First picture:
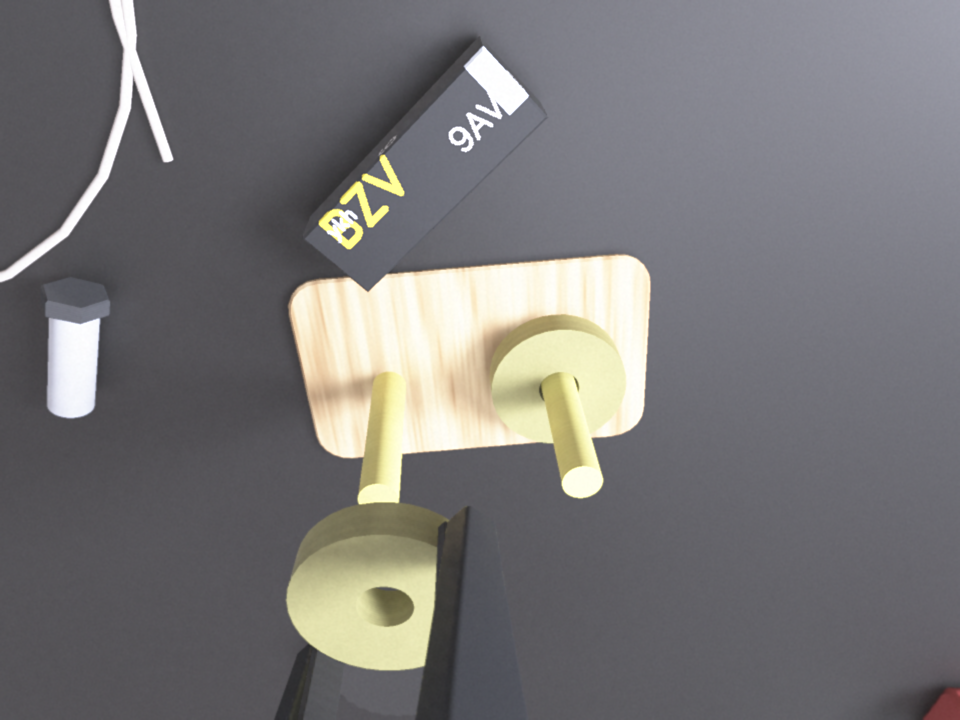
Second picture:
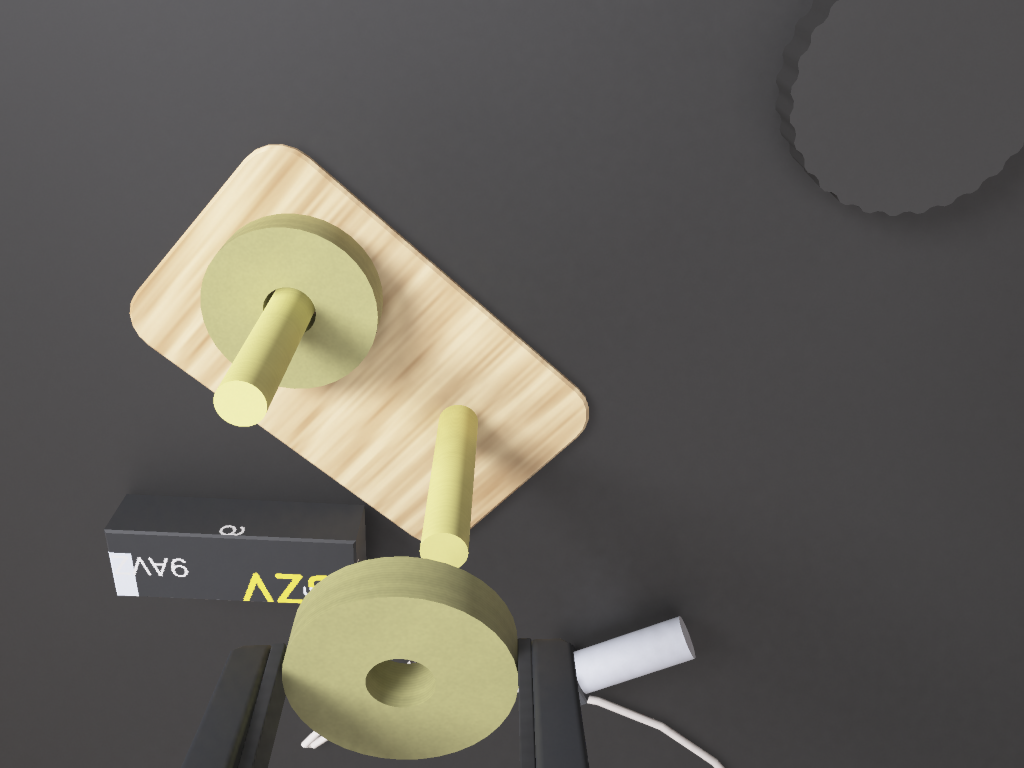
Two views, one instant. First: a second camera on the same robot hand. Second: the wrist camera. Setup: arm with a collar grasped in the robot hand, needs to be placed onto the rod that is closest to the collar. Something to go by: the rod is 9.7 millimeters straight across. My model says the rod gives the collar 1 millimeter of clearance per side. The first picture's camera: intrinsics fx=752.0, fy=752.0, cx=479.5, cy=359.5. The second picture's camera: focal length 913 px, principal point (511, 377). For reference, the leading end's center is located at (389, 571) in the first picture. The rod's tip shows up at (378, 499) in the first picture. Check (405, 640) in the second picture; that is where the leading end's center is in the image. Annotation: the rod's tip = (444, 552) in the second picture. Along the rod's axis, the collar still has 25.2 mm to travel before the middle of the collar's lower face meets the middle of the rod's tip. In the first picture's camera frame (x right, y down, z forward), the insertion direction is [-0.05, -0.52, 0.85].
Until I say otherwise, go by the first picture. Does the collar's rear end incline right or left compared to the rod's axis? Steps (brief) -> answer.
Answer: Leading end at (389, 571)
10 mm back along its center line: (384, 609)
If it were straight, that would be at (386, 609)
The difference has a component of 2.1 px left
At about 5.07 px/mm, that's 2.1 / 5.07 = 0.4 mm
Its rear end leans asin(0.4 / 10) = 2° that way, so its leading end points right
=> Left
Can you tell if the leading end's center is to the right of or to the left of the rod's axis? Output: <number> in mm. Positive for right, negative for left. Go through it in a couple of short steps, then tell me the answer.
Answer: Leading end at (389, 571), rod at (378, 499)
Gap along the axis ≈ 25.2 mm
Pushed straight on, it lands at (395, 490)
Its miss has a component of 16.0 px right
Scale that way ≈ 4.21 px/mm
Offset = 16.0 / 4.21 = 3.8 mm
=> 3.8
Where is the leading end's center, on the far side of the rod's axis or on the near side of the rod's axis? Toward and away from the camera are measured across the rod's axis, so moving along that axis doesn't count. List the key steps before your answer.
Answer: The first picture: leading end at (389, 571), rod at (378, 499)
The second picture: leading end at (405, 640), rod at (444, 552)
Let g be the gap along the axis, d the offset away from the first picture's camera, and s the offset to the right in the first picture
s ≈ 3.8 mm
In the first picture it looks 14.6 mm out along the axis: 0.67 g + 0.74 d - 0.01 s = 14.6
In the second picture it looks 15.5 mm out along the axis: 0.64 g - 0.52 d - 0.57 s = 15.5
Solving: g = 25.2 mm, d = -3.0 mm
=> Near side
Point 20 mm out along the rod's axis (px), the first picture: (372, 562)
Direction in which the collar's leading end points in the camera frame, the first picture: [-0.01, -0.51, 0.86]
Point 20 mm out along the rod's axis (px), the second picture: (436, 624)
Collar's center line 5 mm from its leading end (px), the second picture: (403, 662)
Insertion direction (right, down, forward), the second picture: [0.01, -0.48, 0.88]
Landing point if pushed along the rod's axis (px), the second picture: (419, 546)
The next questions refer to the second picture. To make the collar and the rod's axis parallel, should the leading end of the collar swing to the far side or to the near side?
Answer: Far side
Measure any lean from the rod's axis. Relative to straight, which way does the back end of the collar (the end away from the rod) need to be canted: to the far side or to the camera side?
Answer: Camera side
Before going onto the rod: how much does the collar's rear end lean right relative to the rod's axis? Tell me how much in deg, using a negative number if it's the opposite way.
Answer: 1
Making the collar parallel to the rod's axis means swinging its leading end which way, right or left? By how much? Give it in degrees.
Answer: 1 degree right
